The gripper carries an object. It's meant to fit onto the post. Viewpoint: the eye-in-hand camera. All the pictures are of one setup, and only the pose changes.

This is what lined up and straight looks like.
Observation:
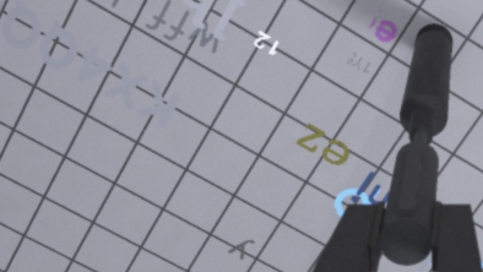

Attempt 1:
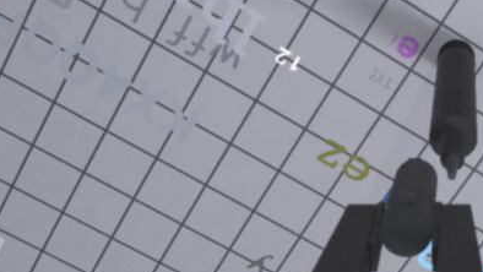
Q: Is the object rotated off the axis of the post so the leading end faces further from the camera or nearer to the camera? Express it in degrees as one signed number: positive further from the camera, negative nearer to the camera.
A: 11
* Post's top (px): (451, 176)

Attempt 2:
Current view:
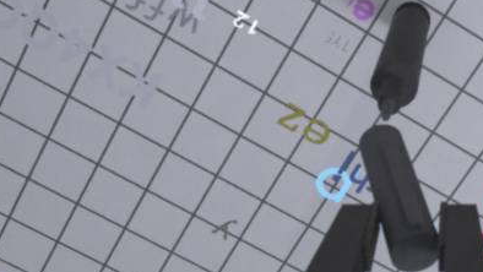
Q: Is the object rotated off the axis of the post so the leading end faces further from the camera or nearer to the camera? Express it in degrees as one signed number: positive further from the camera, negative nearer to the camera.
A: -9
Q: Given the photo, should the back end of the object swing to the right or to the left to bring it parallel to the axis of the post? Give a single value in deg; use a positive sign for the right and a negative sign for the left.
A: -19
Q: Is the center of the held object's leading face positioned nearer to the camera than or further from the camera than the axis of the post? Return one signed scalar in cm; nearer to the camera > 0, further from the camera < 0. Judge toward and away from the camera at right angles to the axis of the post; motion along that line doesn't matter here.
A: -0.14
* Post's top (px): (385, 117)

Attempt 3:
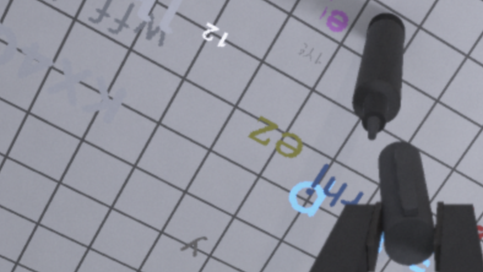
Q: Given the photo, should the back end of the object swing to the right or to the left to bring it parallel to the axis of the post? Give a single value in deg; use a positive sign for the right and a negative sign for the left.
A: -4
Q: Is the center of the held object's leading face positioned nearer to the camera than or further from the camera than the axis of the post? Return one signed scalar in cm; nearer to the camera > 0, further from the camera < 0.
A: -0.31
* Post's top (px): (371, 136)

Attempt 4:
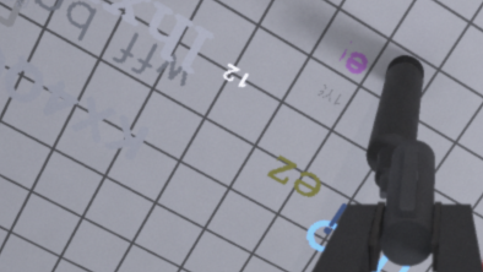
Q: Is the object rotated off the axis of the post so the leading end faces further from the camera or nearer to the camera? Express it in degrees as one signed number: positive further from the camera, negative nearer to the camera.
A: -2
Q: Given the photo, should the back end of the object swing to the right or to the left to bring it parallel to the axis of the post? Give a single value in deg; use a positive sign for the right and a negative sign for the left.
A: -1
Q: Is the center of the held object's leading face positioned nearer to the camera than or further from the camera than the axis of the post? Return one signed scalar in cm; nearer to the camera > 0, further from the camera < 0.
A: 1.17
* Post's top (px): (383, 195)

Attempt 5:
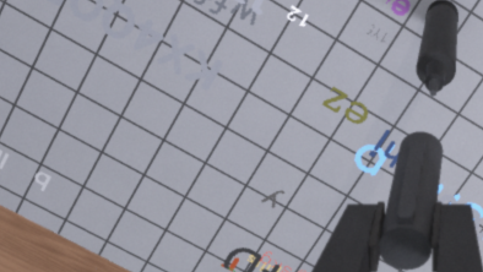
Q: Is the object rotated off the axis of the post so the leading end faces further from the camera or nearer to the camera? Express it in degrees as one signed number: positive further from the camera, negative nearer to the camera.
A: -7
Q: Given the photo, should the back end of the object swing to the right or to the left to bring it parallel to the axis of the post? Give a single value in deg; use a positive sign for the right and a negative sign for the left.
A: 1
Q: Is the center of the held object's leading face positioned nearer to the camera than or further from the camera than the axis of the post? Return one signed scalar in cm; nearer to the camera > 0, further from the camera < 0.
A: 0.48
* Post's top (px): (433, 93)

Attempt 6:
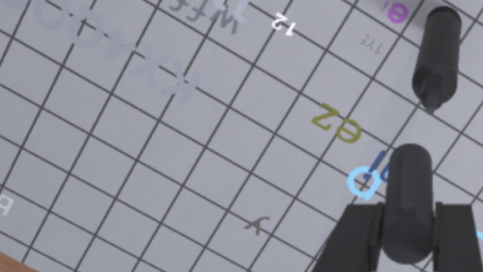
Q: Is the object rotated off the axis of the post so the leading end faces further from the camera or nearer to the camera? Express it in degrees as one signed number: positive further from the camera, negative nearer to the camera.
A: 1
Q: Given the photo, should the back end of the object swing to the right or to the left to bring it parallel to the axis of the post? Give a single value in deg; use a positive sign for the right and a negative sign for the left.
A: -4
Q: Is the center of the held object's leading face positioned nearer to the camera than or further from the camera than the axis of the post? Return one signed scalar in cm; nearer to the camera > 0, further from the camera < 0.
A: -0.67
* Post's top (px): (430, 111)
